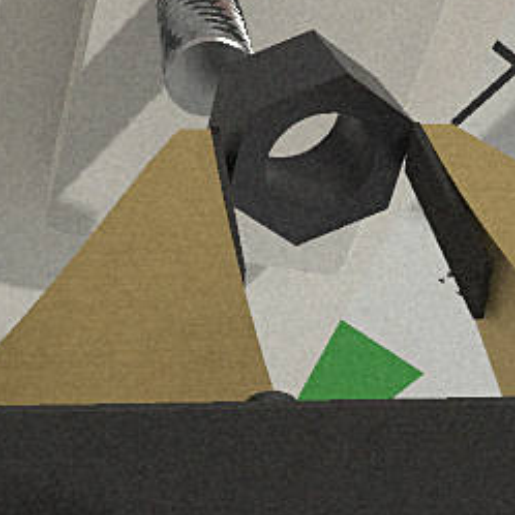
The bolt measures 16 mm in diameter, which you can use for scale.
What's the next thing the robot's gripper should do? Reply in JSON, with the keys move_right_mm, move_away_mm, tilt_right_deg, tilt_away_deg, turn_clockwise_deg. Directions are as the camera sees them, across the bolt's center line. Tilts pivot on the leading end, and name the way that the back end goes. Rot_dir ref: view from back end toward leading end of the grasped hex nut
{"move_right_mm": -10.8, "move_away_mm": -3.5, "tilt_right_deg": -10, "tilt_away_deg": -1, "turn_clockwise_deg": 0}
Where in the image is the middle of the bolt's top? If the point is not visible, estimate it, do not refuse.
[211, 79]
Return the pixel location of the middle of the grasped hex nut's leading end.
[288, 112]
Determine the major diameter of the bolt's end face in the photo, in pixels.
88
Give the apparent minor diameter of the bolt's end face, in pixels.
75
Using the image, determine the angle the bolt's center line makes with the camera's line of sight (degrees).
32
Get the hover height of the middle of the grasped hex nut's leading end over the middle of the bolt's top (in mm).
9
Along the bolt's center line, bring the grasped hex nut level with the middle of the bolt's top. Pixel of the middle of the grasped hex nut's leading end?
[279, 82]
